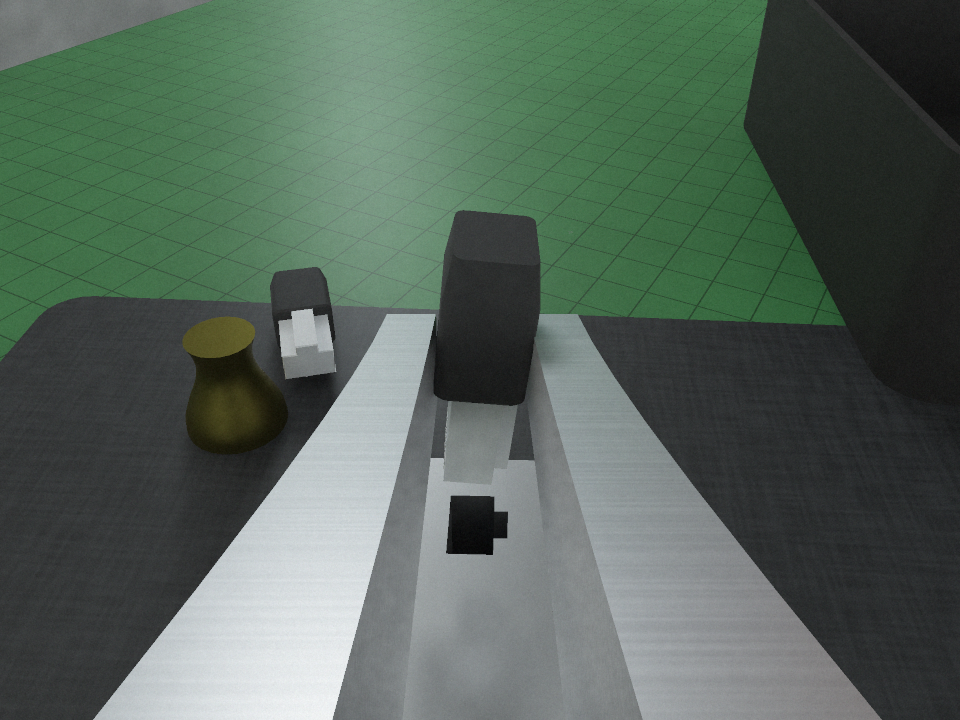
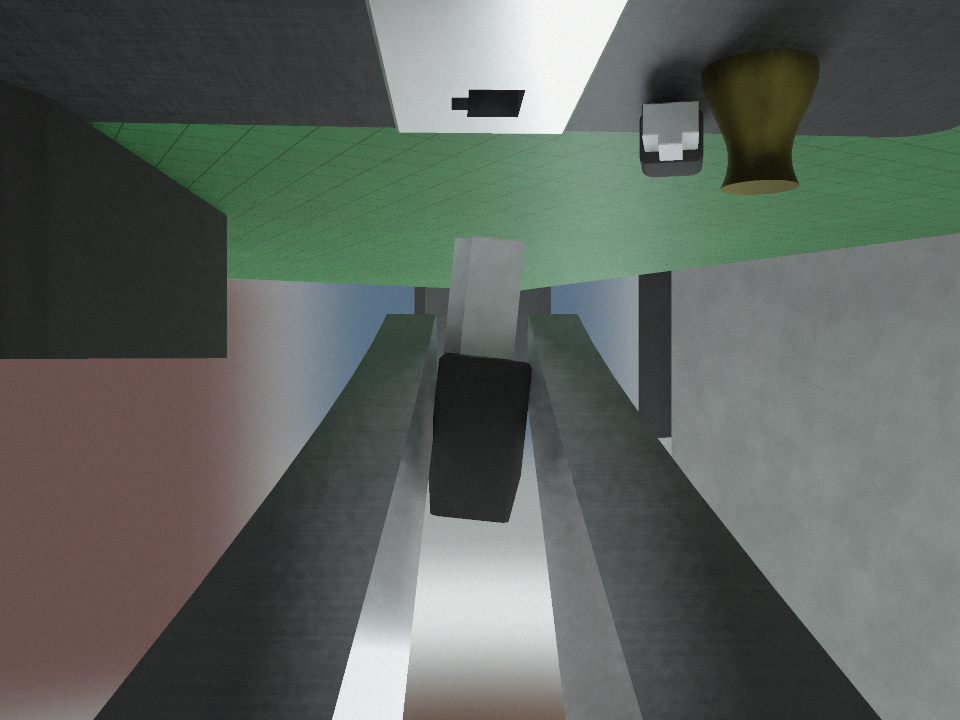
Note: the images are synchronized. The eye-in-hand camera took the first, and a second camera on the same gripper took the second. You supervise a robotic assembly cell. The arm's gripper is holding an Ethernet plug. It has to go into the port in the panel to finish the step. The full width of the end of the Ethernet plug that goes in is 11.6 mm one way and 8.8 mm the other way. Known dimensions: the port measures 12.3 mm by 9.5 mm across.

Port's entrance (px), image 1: [471, 524]
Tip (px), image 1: [467, 455]
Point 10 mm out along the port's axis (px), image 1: [470, 479]
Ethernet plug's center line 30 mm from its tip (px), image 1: [491, 272]
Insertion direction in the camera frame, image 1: [0.00, 0.79, 0.61]
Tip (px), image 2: [497, 243]
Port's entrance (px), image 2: [494, 104]
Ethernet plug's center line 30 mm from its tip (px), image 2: [473, 472]
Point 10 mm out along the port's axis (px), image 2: [494, 178]
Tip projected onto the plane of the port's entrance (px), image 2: [497, 93]
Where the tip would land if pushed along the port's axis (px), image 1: [468, 546]
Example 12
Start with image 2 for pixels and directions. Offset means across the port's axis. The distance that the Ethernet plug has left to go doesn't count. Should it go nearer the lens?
No
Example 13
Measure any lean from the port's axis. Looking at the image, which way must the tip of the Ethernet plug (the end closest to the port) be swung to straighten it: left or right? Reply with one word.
left
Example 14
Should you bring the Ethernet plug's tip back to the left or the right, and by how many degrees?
The left, 6°
